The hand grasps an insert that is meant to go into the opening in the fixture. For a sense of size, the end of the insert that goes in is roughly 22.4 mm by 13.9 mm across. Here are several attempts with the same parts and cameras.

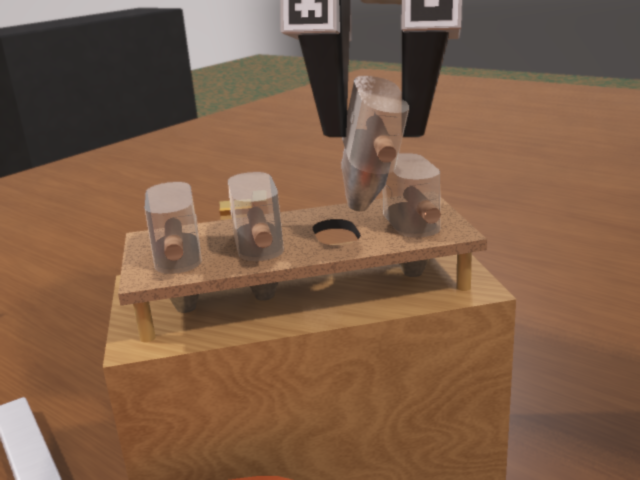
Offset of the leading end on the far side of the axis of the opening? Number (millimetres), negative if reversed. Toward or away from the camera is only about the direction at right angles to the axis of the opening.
1.7

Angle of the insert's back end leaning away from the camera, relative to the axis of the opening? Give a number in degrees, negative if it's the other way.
-9

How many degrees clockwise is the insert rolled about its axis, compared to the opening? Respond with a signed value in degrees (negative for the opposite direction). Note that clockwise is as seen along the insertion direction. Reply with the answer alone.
5

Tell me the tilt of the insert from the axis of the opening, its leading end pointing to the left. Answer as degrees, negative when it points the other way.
13
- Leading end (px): (356, 203)

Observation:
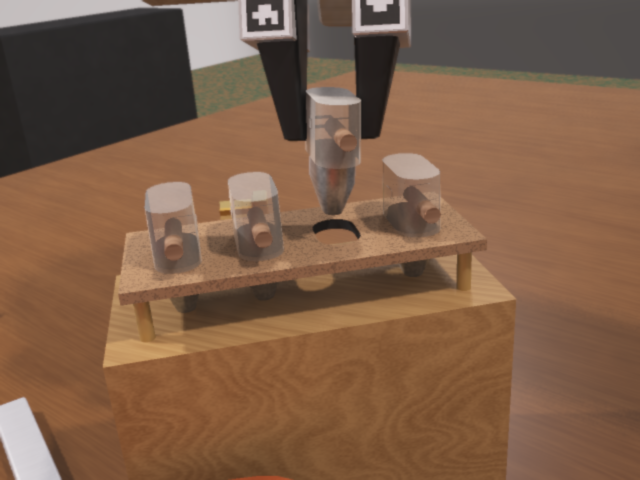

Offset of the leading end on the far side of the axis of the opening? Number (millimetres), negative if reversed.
5.6

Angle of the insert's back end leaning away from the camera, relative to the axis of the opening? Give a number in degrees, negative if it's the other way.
1

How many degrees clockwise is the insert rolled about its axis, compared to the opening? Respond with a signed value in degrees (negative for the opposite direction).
0

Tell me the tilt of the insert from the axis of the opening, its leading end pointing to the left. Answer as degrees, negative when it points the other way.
4
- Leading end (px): (331, 209)

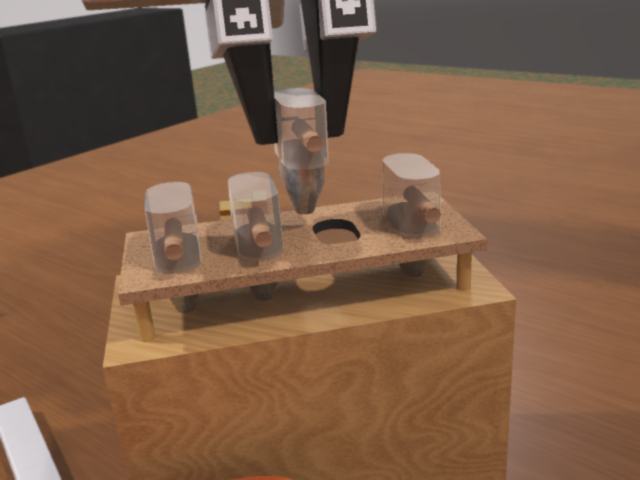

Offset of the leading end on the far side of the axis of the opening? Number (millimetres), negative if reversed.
9.7

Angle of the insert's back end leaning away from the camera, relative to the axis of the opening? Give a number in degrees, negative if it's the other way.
0

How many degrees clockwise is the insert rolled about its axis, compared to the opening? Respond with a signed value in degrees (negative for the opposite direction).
-3

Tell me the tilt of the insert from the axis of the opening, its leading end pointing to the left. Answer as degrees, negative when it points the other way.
2
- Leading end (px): (303, 209)

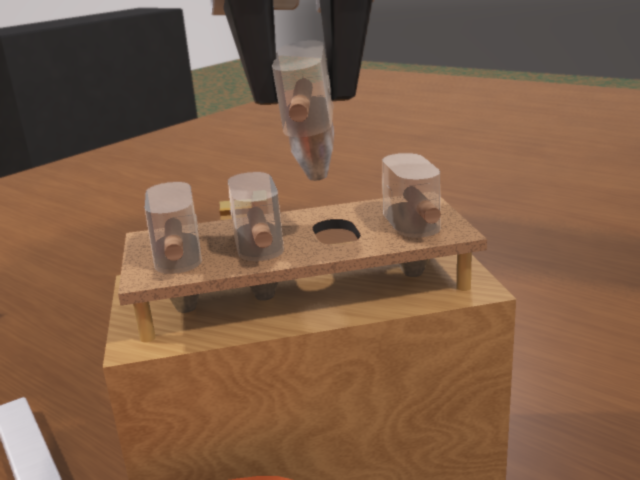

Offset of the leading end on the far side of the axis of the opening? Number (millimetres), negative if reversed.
-1.5

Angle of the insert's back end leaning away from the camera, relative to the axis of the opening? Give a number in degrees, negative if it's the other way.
-7

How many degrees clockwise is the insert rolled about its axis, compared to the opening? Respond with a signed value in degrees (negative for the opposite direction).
15

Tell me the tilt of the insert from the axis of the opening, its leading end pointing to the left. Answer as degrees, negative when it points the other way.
-5
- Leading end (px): (318, 173)

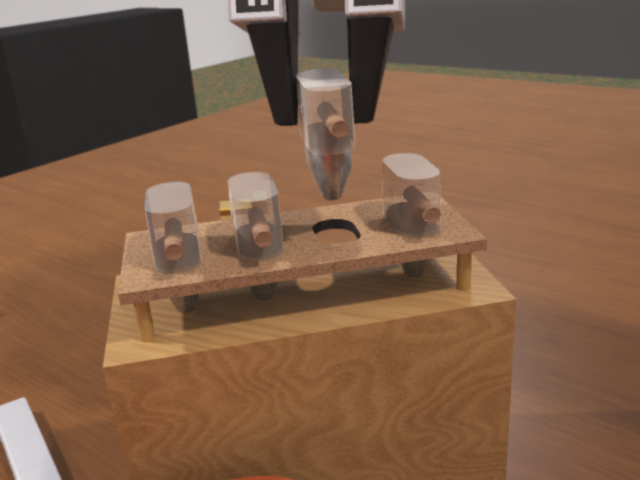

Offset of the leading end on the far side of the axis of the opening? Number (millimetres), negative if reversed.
4.9

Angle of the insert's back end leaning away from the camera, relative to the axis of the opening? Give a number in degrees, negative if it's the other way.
-3

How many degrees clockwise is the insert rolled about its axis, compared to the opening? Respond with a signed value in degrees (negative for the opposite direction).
0

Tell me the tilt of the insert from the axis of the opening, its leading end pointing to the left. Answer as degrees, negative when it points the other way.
0
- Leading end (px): (330, 194)
